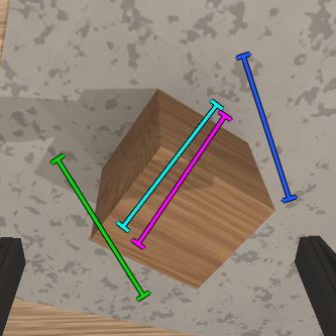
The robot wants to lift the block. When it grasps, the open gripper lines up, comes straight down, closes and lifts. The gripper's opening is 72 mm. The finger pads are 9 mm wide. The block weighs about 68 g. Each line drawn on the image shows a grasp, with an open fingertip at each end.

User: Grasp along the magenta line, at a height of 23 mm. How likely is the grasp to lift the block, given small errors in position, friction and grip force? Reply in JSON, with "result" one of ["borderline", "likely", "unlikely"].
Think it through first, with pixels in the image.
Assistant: Open fingertips: (138, 243) and (225, 115)
Way in: clear.
The fingers overlap it by 26 mm from their tips.
Width at the pads: 48 mm
Once gripped, the pads press on it about 5° from head-on.
Weight: about 68 g
Center of mass: (176, 186), 1 mm horizontally from the middle of where it's gripped
The pads can hold that.
Answer: {"result": "likely"}
